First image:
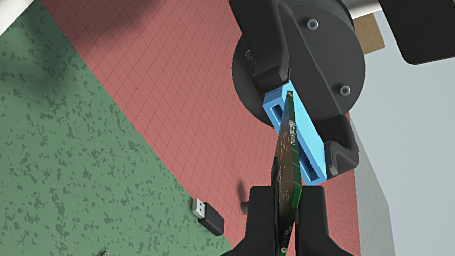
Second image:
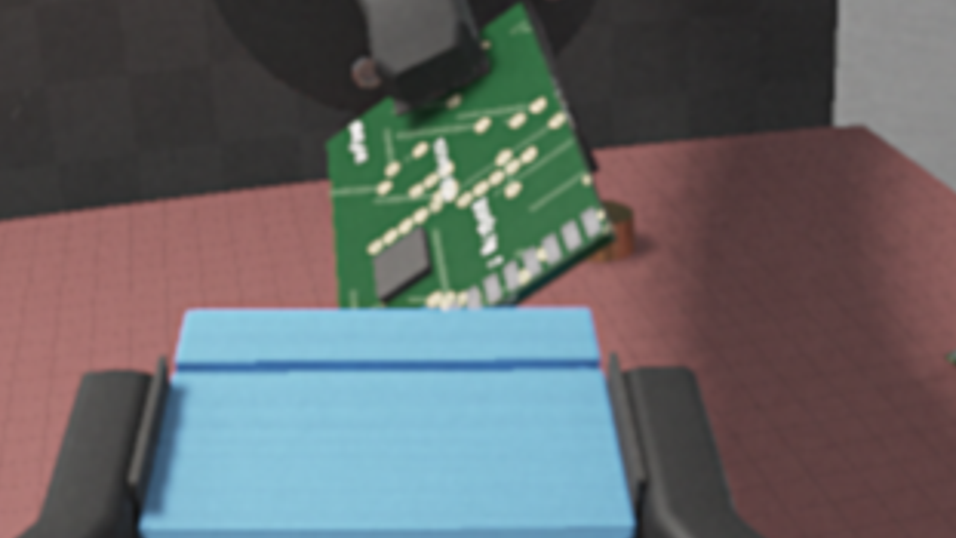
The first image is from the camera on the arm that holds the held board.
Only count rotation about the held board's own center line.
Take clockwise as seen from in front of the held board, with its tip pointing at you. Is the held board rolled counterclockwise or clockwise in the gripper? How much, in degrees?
Counterclockwise, 11°
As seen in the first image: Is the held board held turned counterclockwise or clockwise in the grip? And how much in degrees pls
Clockwise, 11°
